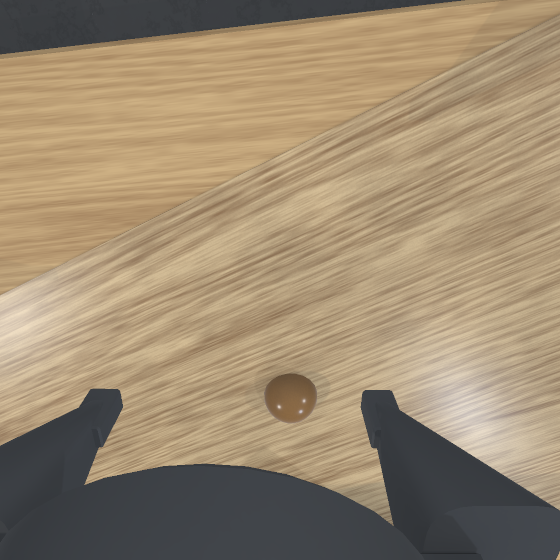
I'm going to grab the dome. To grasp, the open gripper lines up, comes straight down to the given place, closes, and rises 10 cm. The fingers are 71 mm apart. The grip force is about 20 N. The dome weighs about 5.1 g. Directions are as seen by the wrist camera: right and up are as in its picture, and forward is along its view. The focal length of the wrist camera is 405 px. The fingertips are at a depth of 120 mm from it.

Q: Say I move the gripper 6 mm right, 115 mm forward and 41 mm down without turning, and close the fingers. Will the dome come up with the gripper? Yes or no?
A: No

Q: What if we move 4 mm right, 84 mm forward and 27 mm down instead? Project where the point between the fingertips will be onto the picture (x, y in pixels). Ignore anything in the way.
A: [265, 403]

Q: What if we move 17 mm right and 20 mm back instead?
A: [301, 421]

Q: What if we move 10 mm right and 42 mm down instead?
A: [275, 539]

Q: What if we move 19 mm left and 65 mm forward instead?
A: [213, 356]

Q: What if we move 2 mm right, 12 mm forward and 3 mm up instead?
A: [250, 379]

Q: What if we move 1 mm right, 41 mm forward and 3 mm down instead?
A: [254, 375]

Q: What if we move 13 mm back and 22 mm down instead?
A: [237, 495]

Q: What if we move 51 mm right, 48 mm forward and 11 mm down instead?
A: [374, 390]
